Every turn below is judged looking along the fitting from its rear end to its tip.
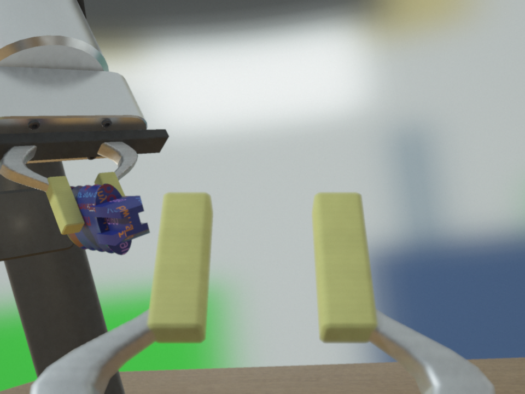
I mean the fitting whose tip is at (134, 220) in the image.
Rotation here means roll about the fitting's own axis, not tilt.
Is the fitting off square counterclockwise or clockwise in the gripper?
clockwise
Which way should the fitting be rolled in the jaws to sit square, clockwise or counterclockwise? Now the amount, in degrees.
10.0° counterclockwise
